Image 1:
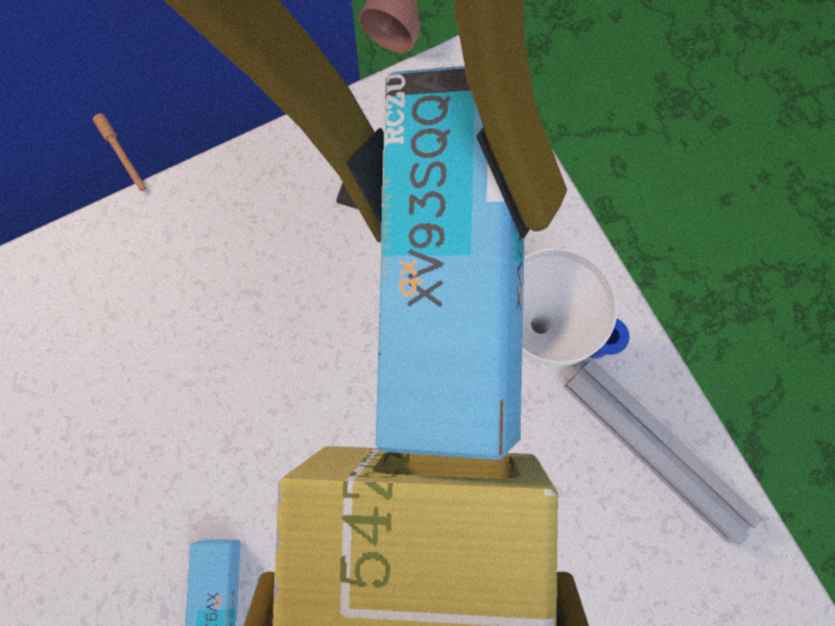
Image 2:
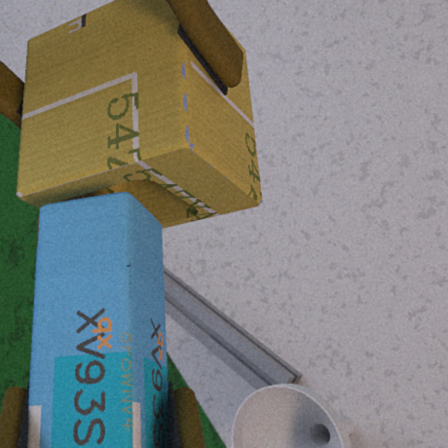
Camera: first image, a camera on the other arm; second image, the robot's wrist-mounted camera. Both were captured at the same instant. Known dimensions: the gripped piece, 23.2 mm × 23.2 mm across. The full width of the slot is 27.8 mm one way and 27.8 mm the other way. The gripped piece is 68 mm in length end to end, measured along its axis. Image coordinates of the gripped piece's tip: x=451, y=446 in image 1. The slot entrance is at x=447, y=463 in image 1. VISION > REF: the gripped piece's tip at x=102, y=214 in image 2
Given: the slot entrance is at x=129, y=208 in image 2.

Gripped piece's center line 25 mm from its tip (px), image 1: x=454, y=312
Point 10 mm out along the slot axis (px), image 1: x=448, y=413
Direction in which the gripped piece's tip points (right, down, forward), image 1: [-0.03, 1.00, -0.04]
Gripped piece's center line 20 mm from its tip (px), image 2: x=101, y=298
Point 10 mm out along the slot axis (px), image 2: x=130, y=246
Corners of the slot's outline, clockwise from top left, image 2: x=52, y=203, x=147, y=176, x=204, y=214, x=115, y=235
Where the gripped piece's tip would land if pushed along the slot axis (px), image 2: x=102, y=195
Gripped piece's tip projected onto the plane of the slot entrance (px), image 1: x=450, y=473

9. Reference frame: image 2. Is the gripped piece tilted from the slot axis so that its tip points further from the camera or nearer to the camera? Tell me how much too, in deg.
0 deg

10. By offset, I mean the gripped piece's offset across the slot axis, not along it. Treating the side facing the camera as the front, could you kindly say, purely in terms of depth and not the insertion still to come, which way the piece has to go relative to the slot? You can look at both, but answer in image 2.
Toward the back

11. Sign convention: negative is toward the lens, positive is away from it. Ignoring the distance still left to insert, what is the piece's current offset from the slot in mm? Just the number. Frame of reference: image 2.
-8.3

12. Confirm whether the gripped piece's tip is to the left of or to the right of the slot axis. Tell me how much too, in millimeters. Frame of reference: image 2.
Left, 6.7 mm

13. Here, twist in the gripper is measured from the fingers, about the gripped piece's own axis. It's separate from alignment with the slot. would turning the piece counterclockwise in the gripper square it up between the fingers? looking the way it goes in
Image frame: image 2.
no

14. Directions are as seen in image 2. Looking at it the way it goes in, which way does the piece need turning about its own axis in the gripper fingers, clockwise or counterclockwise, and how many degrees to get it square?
24° clockwise

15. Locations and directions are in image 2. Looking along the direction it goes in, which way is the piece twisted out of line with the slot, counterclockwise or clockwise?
It's twisted 12° clockwise out of line.

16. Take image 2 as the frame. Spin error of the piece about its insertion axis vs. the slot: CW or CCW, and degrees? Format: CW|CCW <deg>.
CW 12

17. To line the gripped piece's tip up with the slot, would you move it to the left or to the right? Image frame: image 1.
Left

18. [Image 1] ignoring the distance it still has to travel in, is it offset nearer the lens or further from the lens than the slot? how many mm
nearer the lens, 10.7 mm

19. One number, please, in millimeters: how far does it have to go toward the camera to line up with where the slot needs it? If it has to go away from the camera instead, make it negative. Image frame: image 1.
-10.7 mm
